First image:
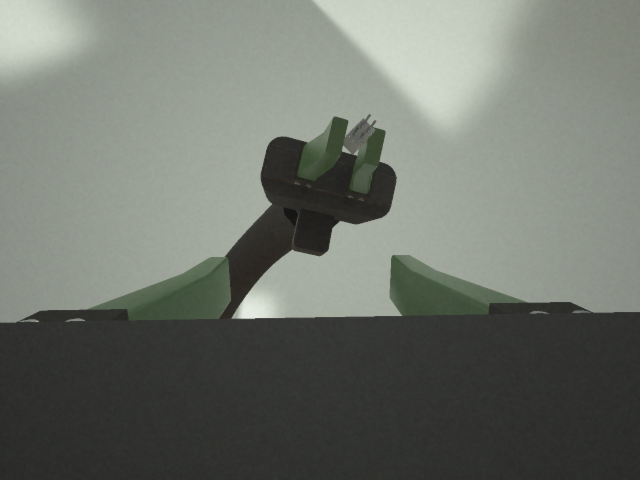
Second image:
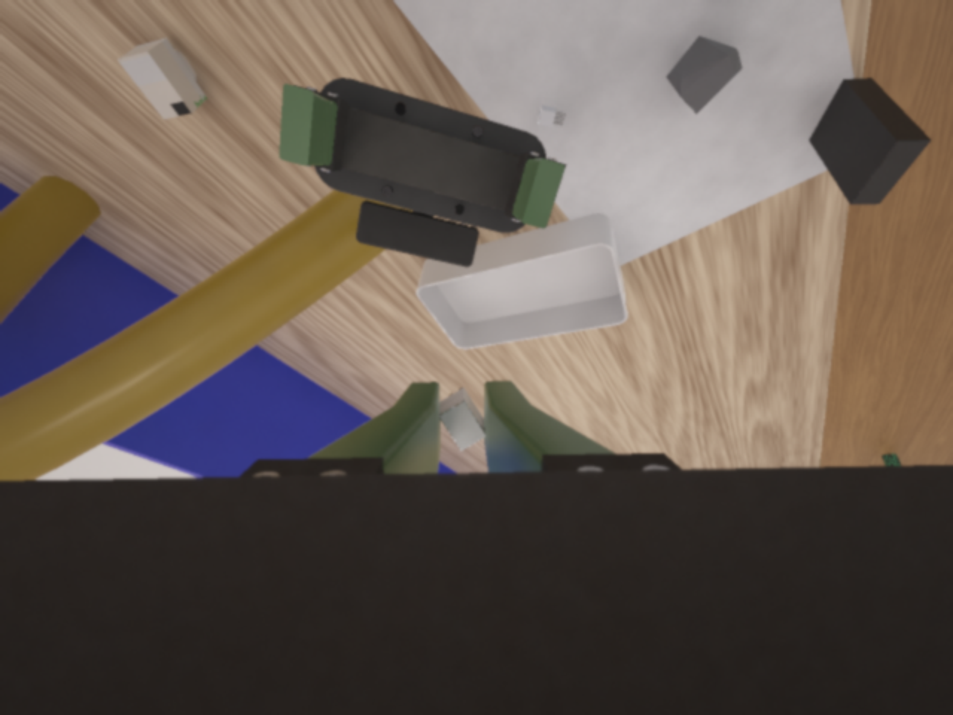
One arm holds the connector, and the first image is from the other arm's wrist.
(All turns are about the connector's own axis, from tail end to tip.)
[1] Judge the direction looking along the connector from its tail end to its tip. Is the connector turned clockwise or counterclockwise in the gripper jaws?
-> counterclockwise
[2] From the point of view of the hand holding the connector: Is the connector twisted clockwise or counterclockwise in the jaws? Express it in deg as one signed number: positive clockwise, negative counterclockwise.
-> -31
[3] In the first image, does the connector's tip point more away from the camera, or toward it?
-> toward
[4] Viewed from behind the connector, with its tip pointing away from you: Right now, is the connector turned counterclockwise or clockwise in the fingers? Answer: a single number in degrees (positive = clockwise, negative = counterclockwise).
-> -31
